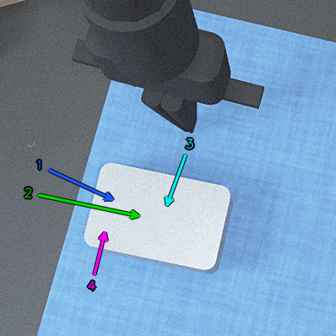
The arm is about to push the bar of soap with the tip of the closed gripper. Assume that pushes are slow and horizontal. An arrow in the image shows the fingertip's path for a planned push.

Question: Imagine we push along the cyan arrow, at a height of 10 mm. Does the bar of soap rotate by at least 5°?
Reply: No.
